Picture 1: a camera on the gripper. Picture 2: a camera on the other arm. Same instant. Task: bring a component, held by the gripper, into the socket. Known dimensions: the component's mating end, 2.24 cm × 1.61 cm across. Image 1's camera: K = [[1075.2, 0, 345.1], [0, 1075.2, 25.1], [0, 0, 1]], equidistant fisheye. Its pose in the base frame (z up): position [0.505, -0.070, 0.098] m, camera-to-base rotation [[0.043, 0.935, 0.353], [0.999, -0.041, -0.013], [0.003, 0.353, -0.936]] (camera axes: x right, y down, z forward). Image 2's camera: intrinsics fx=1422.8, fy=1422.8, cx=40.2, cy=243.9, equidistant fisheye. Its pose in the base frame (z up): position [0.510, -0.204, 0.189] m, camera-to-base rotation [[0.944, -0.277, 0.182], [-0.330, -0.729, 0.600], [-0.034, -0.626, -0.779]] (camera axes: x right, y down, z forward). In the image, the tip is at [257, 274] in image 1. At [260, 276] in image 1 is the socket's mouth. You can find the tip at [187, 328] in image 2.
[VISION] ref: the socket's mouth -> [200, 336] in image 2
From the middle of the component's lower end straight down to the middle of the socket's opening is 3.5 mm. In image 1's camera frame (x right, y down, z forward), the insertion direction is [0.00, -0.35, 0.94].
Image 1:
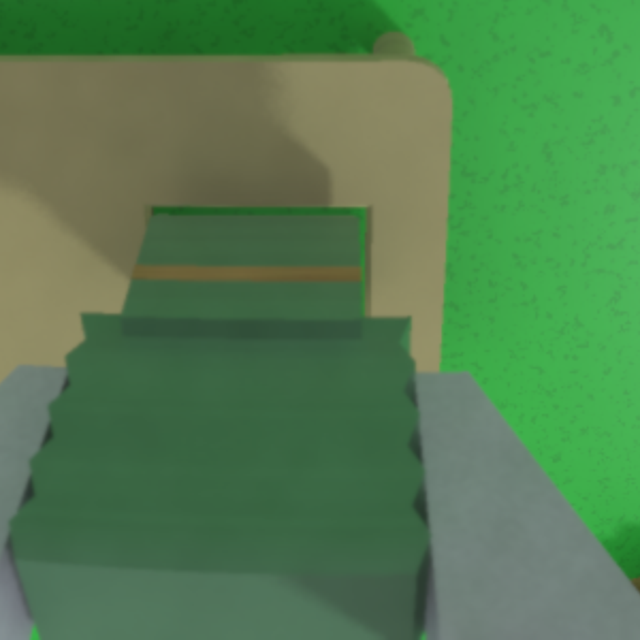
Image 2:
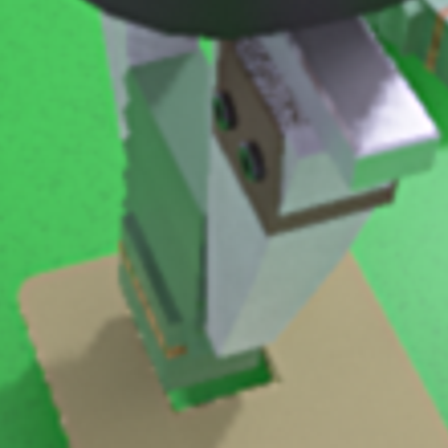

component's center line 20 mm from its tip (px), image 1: [243, 389]
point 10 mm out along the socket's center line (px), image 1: [254, 328]
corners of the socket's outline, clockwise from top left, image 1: [149, 208], [365, 209], [364, 337], [163, 335]
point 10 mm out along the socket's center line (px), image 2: [204, 301]
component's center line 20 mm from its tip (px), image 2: [193, 252]
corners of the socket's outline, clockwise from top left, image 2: [126, 295], [224, 269], [277, 379], [175, 409]
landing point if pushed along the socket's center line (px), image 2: [185, 340]
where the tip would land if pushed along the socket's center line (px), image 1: [259, 257]
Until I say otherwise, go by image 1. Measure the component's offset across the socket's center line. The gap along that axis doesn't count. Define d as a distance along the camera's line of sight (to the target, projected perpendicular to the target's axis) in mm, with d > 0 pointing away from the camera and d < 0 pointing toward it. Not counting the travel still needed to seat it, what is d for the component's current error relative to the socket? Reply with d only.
-2.6
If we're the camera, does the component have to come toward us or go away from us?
away from us
